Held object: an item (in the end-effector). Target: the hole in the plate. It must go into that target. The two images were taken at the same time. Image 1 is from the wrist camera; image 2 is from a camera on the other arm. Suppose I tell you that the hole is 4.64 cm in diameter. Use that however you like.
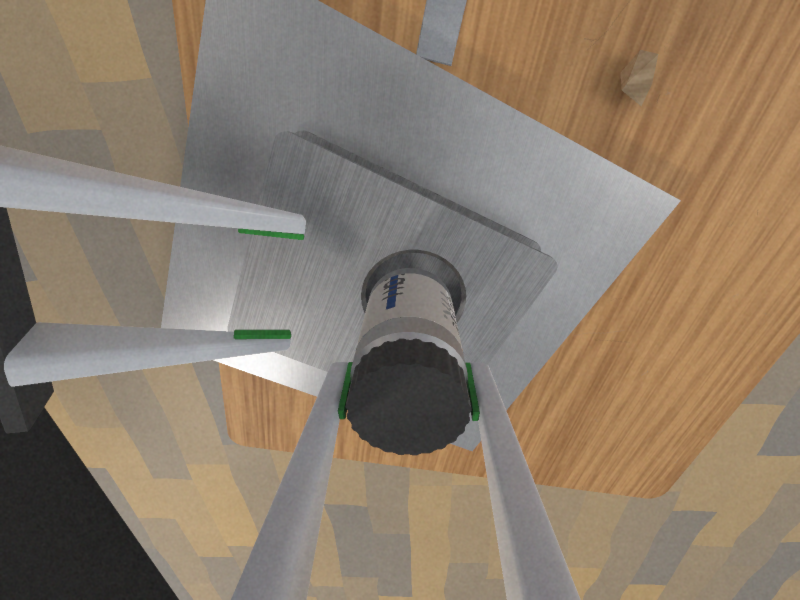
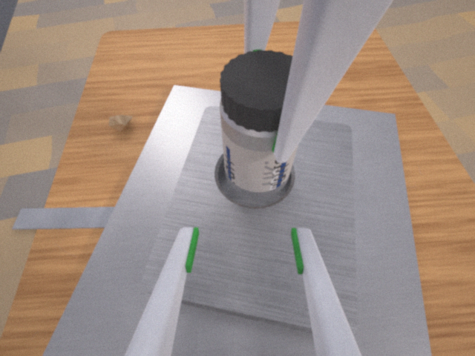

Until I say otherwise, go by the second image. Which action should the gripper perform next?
It's lined up and straight, so slide it straight in.
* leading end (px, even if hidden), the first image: (410, 304)
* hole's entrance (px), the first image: (413, 299)
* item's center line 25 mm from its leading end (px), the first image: (409, 333)
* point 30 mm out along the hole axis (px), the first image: (413, 334)
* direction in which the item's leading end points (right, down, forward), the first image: [0.04, -0.46, 0.89]
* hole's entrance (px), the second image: (254, 172)
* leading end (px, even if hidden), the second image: (256, 171)
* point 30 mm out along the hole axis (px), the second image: (257, 141)
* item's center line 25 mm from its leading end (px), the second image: (259, 145)
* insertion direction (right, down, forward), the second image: [0.01, 0.53, 0.85]
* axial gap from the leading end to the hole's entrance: 3.2 mm
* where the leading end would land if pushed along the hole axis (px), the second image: (256, 173)
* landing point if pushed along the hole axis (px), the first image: (410, 301)

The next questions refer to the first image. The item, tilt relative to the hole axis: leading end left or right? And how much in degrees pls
0.0 degrees

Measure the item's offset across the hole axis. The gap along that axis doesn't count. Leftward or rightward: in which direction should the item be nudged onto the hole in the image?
Rightward
